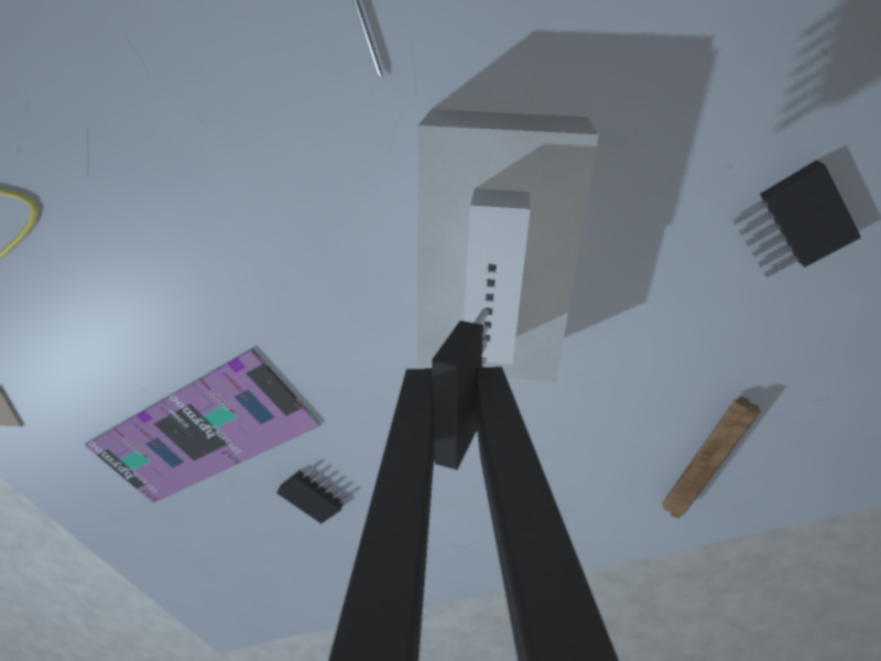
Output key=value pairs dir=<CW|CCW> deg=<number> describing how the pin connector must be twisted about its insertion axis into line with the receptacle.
dir=CW deg=2.4

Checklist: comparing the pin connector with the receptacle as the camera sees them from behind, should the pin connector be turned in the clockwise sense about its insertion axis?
Yes

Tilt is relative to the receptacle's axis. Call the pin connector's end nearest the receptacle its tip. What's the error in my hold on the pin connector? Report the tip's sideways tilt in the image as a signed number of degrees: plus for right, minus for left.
14.4°
